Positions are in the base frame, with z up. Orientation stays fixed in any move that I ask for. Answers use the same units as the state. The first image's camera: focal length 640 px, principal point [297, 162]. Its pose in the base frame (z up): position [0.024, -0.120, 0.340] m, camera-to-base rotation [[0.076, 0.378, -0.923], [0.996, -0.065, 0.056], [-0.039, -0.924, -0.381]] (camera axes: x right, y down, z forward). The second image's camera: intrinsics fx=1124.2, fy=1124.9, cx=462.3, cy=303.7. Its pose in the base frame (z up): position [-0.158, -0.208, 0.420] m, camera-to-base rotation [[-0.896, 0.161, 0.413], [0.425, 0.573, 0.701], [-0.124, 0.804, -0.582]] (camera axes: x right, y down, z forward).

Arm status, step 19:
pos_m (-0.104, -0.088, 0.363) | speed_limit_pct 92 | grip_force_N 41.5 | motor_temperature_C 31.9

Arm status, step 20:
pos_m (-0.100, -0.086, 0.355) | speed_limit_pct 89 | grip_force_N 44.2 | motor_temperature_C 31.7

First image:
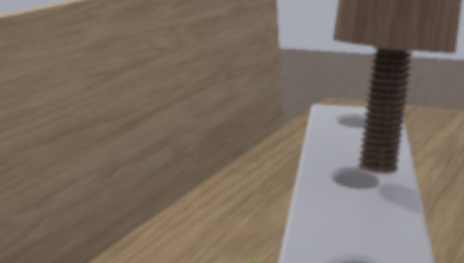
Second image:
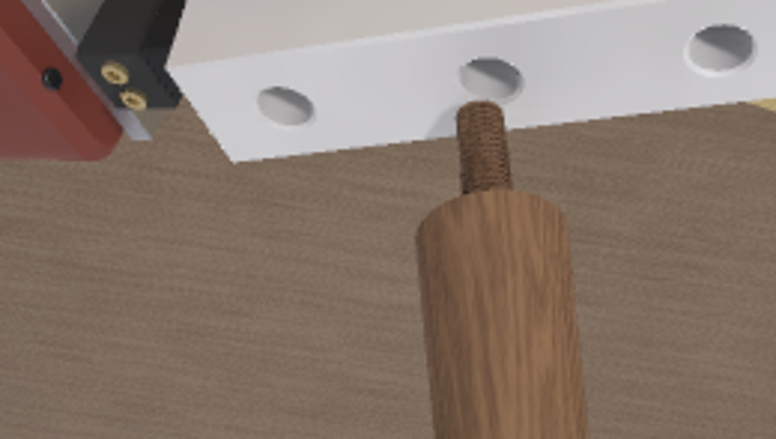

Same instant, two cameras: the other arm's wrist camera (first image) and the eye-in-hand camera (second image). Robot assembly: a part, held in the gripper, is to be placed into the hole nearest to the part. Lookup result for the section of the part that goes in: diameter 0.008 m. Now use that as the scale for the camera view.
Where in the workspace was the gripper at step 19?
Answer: (-0.104, -0.088, 0.363)
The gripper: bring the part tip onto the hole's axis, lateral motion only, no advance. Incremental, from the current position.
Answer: (-0.003, -0.003, 0.000)
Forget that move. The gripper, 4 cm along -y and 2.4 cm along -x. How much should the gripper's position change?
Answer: (-0.024, -0.040, 0.000)
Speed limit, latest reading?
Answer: 89%
